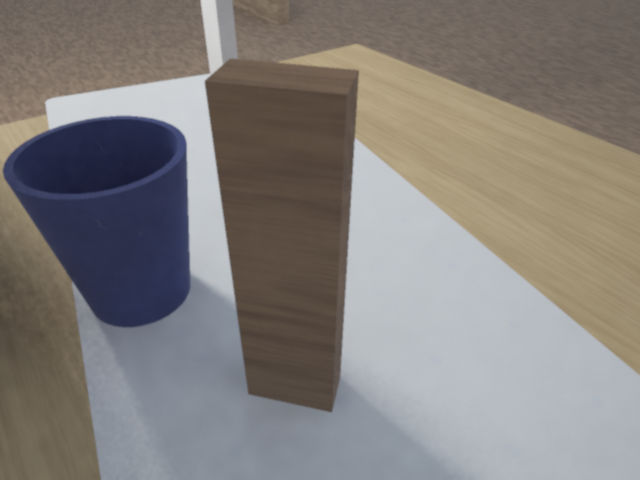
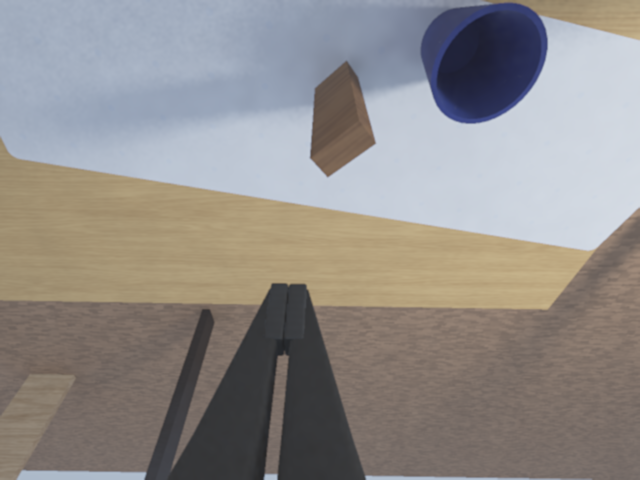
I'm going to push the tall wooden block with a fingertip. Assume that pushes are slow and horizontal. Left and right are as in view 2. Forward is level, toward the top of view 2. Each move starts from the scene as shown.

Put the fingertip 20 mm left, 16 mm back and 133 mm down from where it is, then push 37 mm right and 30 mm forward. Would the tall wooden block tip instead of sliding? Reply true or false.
true

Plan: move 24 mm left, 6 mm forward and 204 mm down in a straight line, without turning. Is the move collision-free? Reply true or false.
false

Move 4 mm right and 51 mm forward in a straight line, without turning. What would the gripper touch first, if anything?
Nothing
